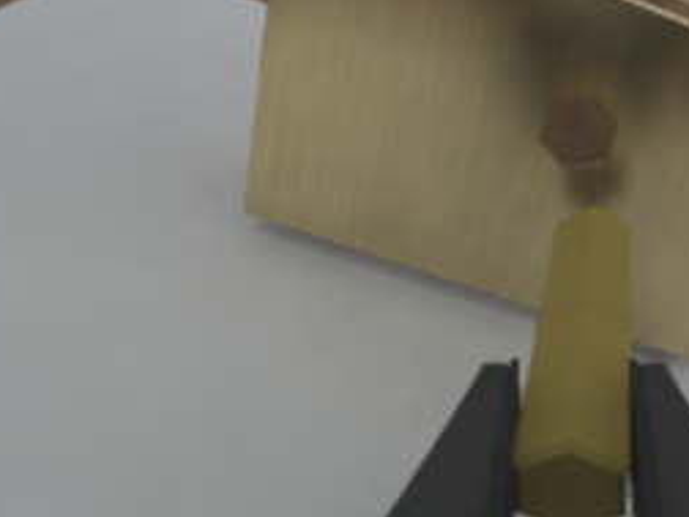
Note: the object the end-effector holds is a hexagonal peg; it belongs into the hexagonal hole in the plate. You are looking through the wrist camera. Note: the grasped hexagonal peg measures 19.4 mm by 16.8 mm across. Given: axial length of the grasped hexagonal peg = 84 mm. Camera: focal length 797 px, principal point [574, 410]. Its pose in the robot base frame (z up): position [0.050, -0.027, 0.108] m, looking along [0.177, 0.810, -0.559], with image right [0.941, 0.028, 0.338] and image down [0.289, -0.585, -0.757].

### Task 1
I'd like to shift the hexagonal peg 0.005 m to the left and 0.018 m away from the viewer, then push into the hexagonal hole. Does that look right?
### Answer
No. That move goes the wrong way. Roll the hexagonal peg 20° clockwise, as seen from its rear end. Shift the hexagonal peg 0.005 m to the left and 0.018 m toward the viewer. Then guide it straight in.
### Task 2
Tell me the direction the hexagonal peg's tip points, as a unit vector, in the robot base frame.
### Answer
[0.02, 1.00, 0.03]
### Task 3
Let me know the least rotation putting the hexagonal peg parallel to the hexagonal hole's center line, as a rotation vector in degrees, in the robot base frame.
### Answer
[-2, 0, 1]
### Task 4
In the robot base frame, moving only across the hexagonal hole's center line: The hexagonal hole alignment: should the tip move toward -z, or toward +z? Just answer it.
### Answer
+z
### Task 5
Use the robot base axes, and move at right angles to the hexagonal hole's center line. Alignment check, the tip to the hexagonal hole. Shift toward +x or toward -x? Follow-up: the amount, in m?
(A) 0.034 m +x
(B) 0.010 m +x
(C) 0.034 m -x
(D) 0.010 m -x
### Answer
D
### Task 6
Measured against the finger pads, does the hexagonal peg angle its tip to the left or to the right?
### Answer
Right
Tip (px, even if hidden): [593, 242]
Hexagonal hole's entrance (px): [578, 133]
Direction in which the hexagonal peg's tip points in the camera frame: [0.06, -0.60, 0.80]
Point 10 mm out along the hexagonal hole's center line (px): [577, 147]
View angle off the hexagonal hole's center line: 17°
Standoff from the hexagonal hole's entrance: 0.021 m
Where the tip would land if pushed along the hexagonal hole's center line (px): [594, 208]
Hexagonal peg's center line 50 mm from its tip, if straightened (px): [591, 359]
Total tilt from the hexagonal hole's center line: 2°
